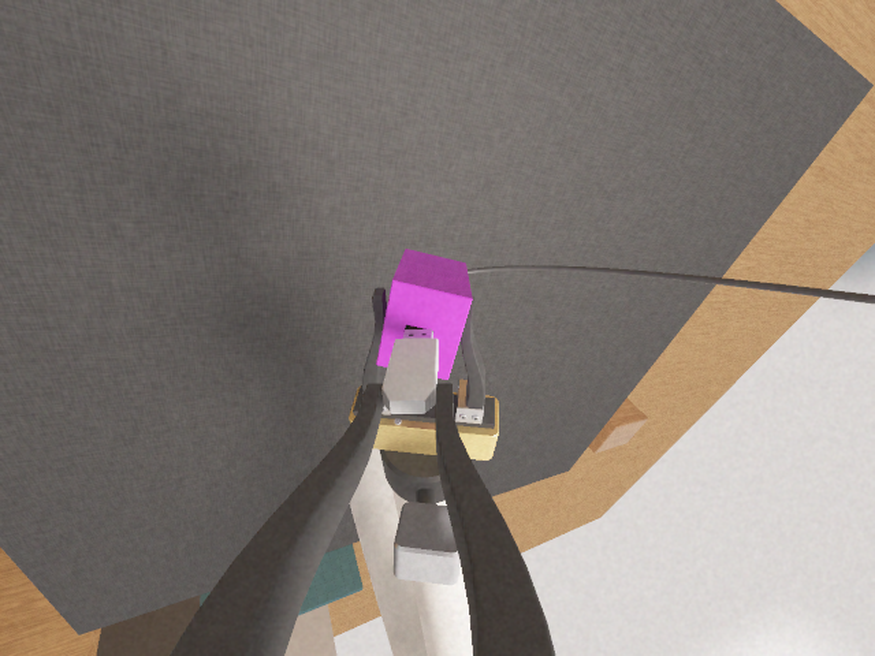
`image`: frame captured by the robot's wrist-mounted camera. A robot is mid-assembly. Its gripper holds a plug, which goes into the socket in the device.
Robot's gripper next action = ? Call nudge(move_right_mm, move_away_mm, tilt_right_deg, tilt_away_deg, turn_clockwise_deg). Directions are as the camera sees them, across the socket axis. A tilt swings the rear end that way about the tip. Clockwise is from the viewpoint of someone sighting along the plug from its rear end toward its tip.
nudge(0.0, -0.1, 0, 0, 15)

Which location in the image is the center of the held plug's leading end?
(418, 333)

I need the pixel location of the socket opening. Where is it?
(418, 332)

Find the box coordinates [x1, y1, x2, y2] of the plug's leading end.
[404, 328, 432, 338]

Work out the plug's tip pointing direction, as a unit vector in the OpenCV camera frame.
[0.02, -0.44, 0.90]

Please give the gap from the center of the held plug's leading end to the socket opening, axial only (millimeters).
0.5

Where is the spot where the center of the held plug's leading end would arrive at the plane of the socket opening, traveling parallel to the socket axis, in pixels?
(418, 333)
